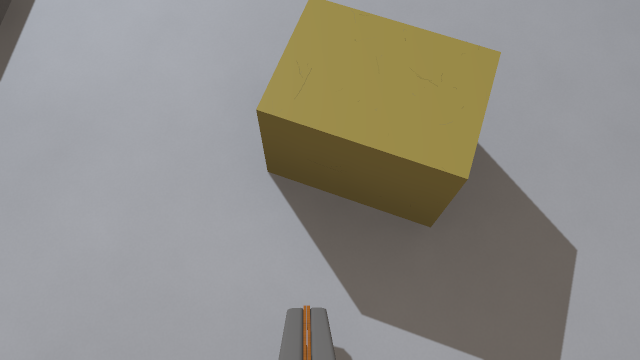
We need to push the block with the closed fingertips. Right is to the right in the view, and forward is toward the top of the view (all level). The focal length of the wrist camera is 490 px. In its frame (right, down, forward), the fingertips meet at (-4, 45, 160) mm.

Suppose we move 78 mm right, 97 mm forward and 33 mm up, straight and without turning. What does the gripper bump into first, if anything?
The block
